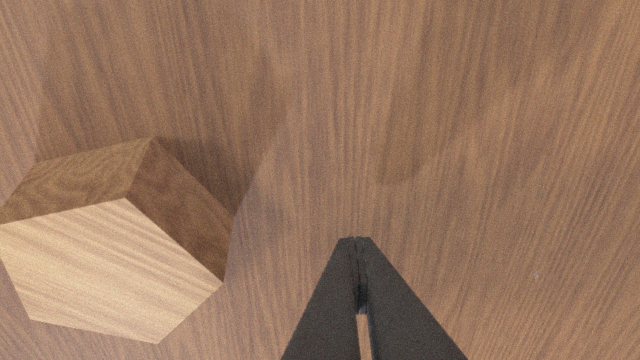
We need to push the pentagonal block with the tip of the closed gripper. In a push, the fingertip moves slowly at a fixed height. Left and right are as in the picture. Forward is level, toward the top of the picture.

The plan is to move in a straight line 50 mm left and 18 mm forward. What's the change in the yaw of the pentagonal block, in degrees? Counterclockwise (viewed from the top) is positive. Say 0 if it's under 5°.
14
